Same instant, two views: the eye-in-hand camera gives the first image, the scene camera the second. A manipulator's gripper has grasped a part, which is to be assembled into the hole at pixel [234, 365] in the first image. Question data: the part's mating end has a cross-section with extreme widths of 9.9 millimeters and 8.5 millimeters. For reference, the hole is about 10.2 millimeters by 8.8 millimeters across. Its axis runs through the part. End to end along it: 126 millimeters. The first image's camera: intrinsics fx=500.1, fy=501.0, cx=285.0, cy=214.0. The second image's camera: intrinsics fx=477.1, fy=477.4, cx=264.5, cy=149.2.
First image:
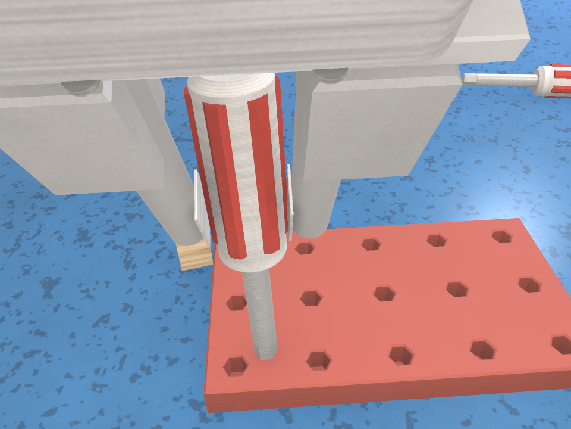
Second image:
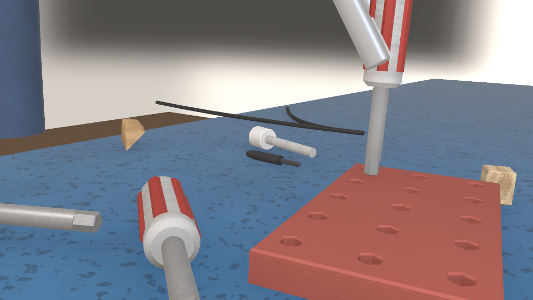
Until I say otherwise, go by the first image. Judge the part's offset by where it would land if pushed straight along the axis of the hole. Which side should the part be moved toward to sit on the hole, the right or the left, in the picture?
left
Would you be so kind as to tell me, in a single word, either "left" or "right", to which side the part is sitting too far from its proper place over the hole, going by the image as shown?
right
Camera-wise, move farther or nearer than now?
Nearer
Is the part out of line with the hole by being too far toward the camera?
No
